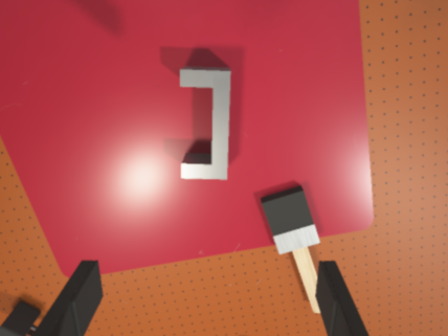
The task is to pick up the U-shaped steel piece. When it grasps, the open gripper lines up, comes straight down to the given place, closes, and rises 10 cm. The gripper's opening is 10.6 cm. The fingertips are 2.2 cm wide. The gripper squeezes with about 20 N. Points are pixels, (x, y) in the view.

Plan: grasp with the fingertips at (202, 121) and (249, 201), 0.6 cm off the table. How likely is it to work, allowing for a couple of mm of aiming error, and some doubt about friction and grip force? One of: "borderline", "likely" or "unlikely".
borderline
